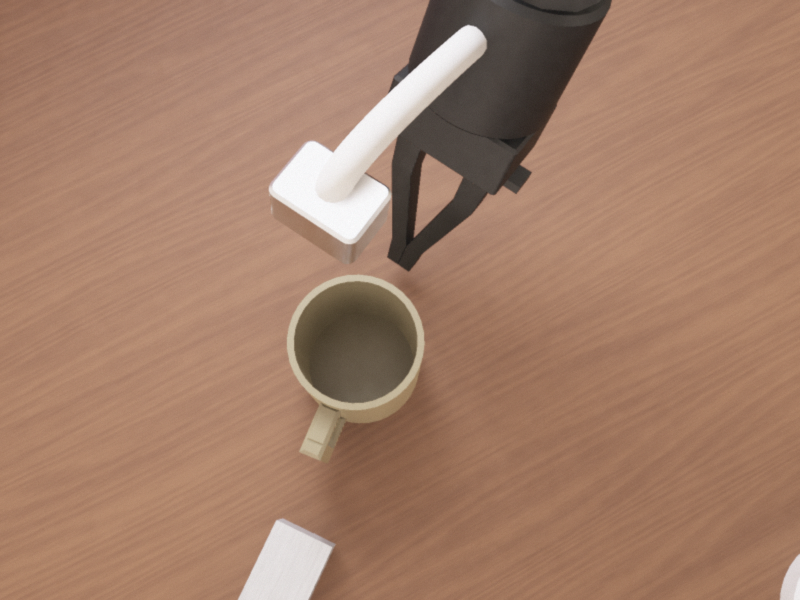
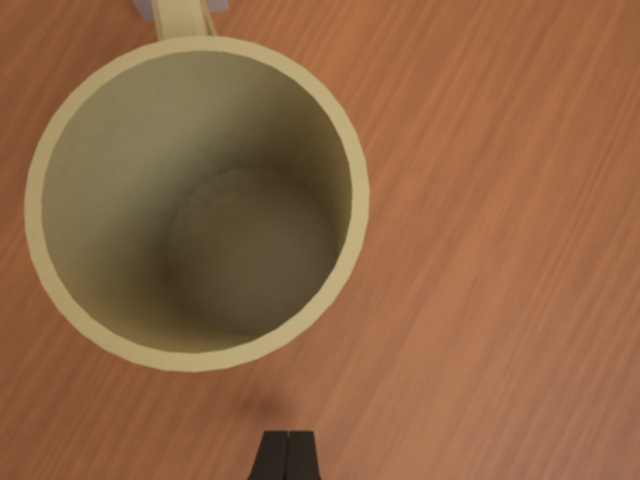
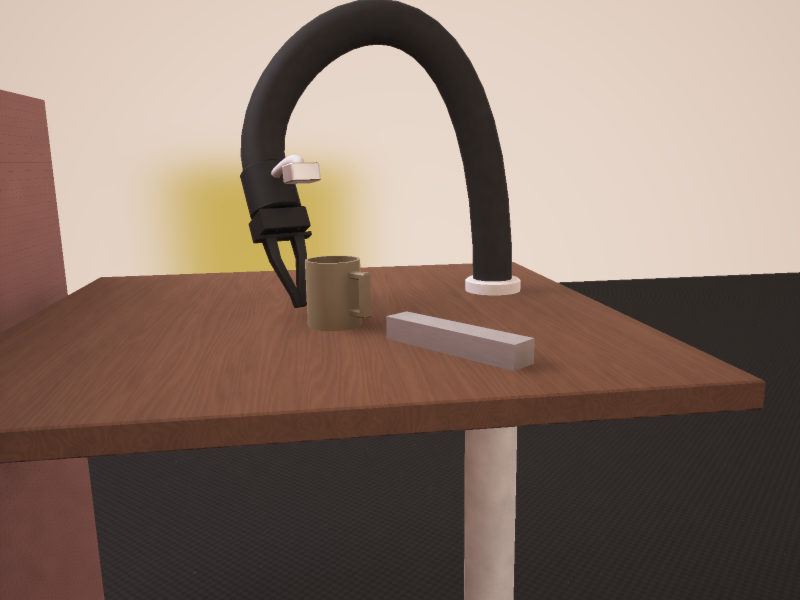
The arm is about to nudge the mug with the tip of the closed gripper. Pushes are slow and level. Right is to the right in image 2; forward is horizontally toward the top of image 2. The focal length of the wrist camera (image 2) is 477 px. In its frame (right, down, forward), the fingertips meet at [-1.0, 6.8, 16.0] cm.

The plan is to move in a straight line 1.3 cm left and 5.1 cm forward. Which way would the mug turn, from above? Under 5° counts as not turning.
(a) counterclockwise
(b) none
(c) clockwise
b

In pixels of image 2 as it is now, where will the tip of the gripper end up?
[252, 291]

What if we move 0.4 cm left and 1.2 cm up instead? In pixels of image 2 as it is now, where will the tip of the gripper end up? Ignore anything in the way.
[272, 454]
